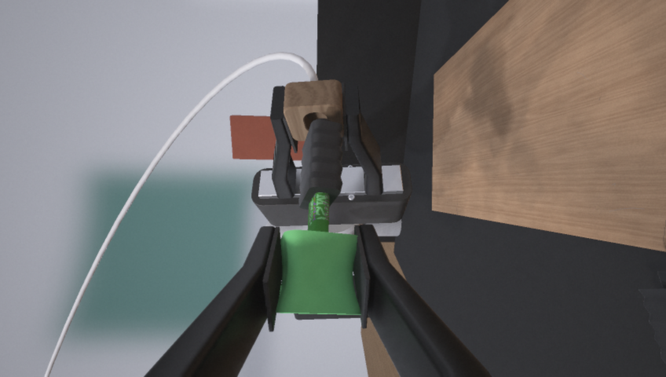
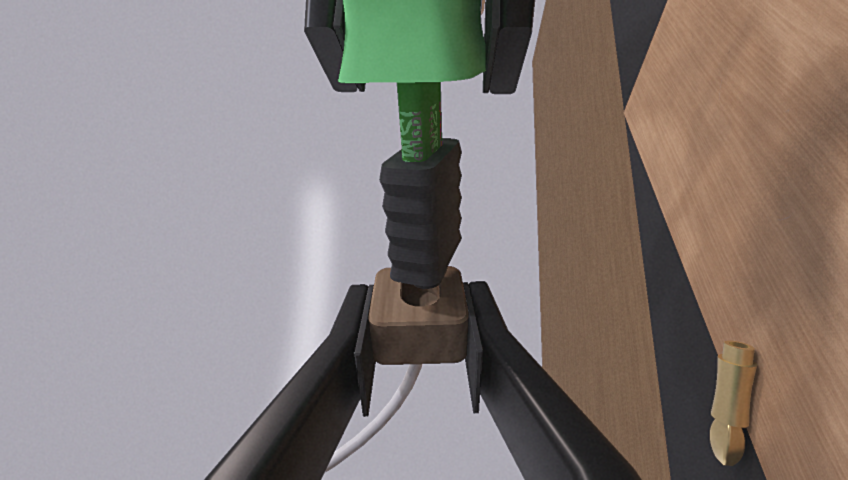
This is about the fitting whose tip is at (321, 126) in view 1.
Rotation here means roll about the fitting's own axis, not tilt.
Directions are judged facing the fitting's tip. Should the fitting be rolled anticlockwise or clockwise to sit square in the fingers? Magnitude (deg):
14° clockwise
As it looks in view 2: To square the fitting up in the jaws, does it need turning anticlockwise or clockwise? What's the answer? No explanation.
Anticlockwise
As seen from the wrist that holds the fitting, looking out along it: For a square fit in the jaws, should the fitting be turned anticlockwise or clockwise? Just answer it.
Anticlockwise
